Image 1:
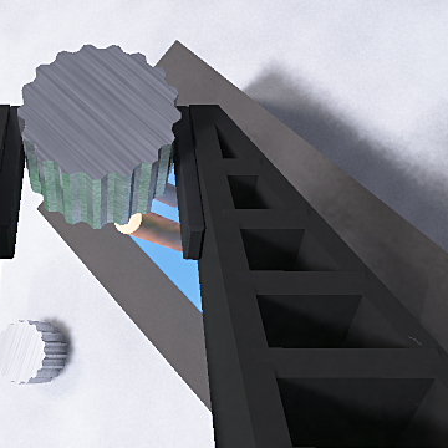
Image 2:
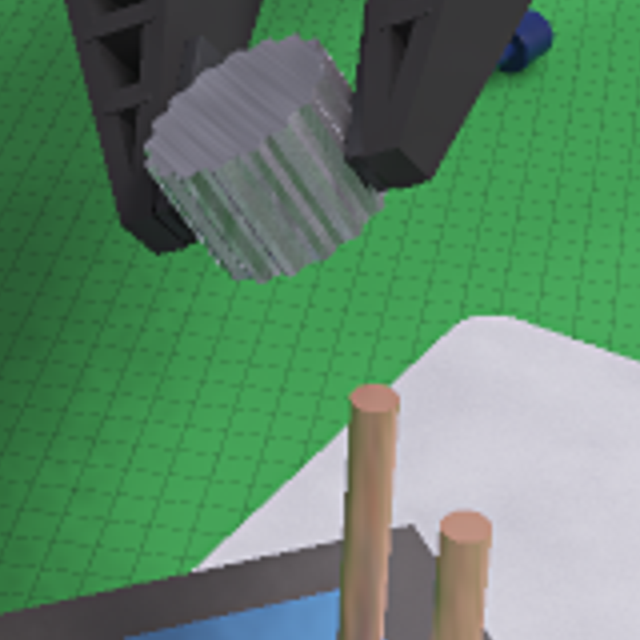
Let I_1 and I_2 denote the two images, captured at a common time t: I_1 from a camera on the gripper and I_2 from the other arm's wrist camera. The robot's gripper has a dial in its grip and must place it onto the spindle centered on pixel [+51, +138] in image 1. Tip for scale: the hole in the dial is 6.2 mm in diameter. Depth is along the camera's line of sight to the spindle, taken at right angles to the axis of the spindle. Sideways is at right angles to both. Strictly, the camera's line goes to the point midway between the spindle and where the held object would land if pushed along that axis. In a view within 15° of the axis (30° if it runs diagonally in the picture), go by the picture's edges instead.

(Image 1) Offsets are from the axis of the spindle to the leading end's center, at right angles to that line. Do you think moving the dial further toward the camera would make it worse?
Yes
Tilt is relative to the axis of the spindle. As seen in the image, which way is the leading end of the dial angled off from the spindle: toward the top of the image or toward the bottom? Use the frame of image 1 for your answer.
bottom
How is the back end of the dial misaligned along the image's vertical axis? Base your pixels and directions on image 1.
Tilted up
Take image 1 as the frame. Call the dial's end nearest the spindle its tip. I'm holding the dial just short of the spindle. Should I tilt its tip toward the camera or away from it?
Toward the camera.
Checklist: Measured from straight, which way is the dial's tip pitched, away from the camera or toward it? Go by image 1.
The tip is pitched 19° away from the camera.
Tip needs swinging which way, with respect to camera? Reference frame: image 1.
Toward the camera.
